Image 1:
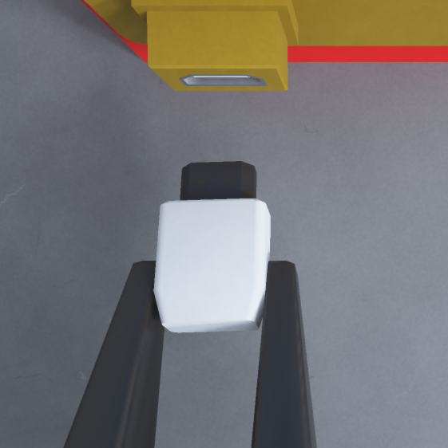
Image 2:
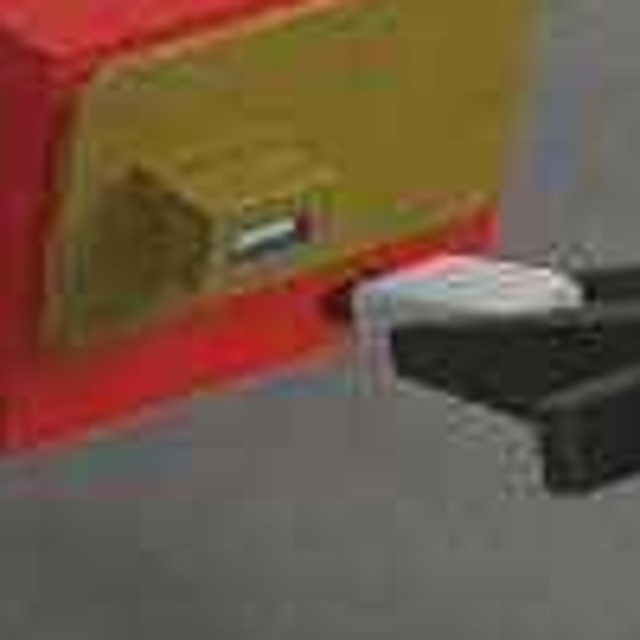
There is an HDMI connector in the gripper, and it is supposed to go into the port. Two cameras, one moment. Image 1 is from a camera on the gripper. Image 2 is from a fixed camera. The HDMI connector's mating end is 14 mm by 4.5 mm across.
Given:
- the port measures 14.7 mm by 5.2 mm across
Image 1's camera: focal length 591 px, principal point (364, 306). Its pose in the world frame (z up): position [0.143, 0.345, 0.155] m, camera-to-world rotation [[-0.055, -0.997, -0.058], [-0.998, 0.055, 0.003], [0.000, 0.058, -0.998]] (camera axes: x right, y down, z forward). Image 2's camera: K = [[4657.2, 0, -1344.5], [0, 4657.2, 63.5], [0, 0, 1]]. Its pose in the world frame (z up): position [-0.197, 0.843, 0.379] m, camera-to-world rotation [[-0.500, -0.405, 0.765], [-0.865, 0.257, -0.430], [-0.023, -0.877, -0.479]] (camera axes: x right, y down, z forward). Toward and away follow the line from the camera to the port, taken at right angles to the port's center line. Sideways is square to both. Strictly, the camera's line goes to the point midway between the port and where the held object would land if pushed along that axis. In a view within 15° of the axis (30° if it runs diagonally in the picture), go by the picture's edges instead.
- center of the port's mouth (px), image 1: (222, 80)
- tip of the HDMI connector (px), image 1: (218, 167)
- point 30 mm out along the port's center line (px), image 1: (224, 236)
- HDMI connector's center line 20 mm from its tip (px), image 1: (214, 263)
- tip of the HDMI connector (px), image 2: (353, 291)
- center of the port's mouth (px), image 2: (269, 237)
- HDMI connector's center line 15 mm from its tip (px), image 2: (438, 305)
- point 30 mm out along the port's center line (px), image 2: (429, 336)
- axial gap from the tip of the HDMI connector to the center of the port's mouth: 16.7 mm
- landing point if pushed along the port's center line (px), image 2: (265, 237)
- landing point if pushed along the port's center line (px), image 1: (217, 79)
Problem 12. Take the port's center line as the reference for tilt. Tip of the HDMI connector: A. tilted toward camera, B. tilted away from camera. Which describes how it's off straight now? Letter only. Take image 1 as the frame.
B
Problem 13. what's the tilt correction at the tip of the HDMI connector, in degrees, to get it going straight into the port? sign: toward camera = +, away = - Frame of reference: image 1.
+20°
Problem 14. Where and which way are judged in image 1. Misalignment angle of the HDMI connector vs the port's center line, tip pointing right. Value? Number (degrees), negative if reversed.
3
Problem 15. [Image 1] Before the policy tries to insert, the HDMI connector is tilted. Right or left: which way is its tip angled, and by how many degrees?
Right, 3 degrees
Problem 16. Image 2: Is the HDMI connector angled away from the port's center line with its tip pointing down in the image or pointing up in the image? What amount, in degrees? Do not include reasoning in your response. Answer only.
17° down
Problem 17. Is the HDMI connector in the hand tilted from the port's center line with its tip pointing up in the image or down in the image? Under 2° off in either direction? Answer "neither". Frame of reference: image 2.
down
